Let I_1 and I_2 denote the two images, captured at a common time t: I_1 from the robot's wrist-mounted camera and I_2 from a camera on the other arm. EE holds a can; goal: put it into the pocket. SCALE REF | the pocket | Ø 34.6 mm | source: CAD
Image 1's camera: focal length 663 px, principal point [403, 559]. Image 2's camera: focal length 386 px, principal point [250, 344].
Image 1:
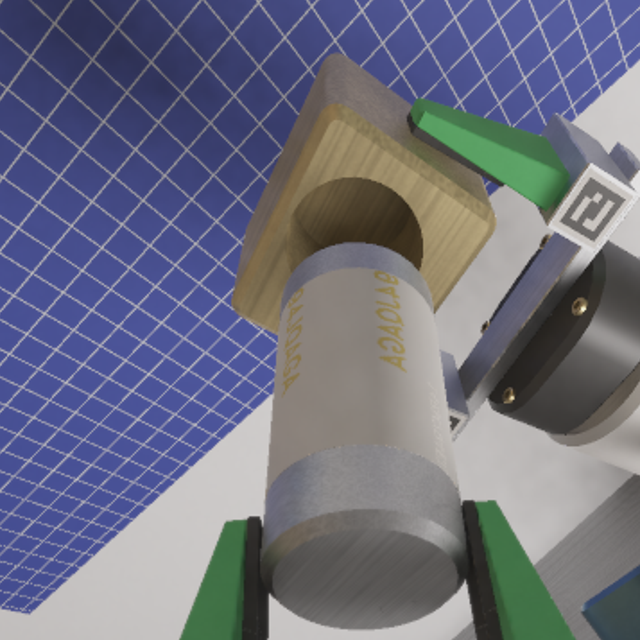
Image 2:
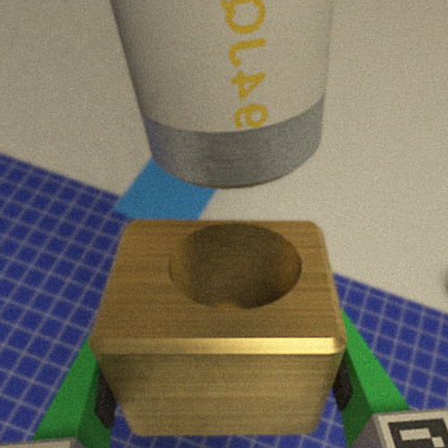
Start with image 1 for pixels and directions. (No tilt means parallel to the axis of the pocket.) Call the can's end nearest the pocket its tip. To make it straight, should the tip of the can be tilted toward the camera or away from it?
The tip should be tilted 5° away from the camera.
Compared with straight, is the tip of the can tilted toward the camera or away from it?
The tip is tilted 5° toward the camera.
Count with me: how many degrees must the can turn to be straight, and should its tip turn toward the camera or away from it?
5 degrees, away from the camera.
